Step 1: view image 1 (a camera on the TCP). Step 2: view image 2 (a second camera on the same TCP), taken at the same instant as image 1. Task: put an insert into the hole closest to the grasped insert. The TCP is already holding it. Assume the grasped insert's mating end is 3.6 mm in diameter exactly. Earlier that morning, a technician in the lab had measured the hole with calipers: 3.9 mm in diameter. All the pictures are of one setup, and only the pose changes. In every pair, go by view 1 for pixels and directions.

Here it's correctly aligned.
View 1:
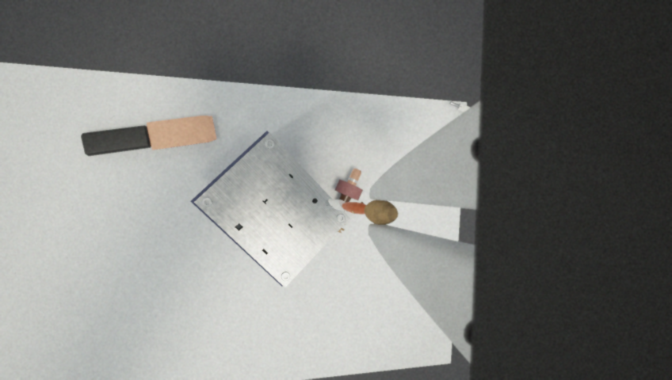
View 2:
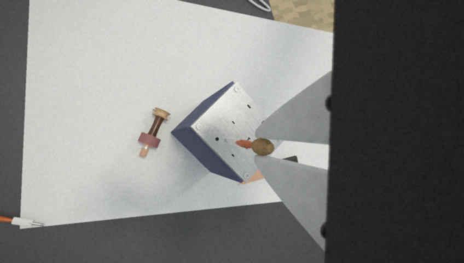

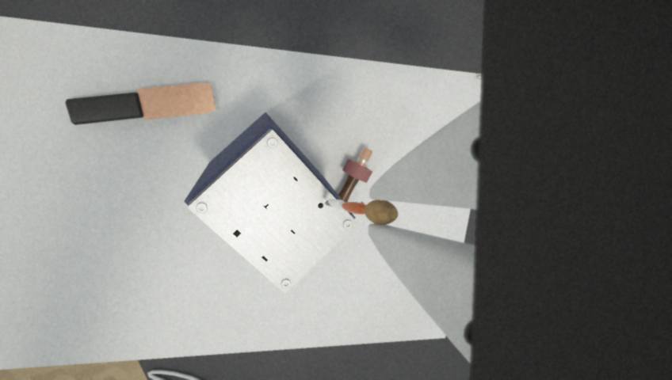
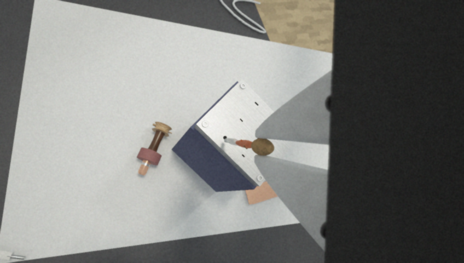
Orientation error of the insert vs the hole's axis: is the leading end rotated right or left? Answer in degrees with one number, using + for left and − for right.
1
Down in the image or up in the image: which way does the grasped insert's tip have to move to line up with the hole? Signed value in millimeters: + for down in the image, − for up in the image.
3.7
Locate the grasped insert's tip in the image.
(327, 203)
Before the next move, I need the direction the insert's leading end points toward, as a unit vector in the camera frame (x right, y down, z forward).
[-0.30, -0.01, 0.95]
